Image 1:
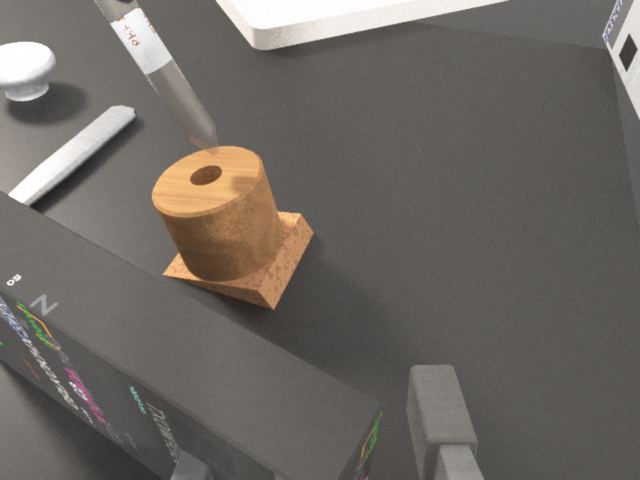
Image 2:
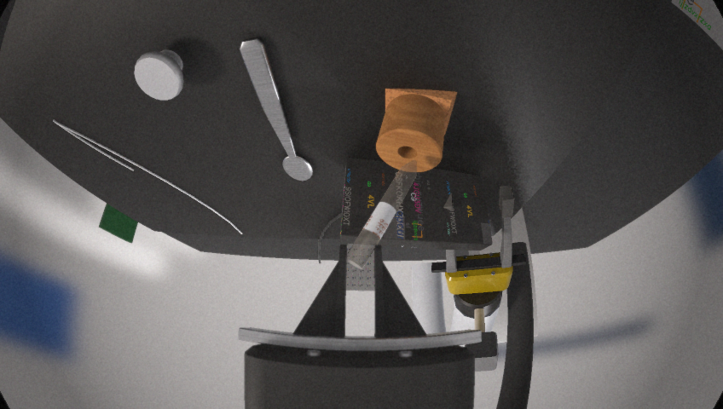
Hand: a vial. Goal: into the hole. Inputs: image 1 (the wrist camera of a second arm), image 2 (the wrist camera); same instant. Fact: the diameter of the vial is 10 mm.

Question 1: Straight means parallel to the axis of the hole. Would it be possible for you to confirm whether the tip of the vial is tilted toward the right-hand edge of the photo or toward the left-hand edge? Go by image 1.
It is tilted toward the right-hand edge.
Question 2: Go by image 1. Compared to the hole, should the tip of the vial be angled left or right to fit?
Left.
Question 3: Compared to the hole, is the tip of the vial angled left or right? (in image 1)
Right.
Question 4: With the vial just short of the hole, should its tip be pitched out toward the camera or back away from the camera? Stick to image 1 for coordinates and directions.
Back away from the camera
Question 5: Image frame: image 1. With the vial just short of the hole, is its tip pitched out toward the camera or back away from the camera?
Out toward the camera
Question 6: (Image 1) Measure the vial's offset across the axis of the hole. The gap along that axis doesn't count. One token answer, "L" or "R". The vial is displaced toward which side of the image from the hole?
R
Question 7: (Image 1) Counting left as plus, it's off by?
-6.0 mm
